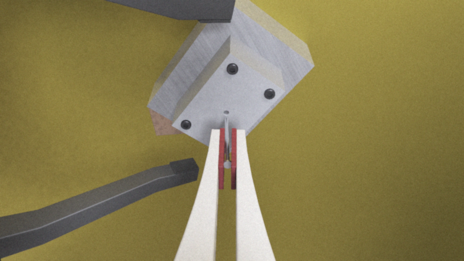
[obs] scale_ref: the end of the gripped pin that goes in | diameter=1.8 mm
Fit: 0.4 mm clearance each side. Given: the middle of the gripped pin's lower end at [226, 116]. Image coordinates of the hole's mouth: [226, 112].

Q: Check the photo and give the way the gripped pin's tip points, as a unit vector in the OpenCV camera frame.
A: [-0.03, -0.58, 0.81]
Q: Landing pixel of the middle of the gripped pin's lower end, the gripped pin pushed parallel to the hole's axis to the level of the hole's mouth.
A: [226, 116]
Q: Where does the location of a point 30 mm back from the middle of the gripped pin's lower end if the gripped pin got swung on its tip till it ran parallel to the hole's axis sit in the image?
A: [224, 155]
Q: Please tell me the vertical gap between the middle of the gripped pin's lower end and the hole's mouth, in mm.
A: 0.6 mm
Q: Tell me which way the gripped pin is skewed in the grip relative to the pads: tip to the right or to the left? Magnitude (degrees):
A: left, 2 degrees
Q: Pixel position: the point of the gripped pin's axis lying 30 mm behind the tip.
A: [227, 153]
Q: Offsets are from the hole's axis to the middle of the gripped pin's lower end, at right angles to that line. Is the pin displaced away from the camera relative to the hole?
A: Yes
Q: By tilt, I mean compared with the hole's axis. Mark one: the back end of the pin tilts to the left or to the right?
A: right
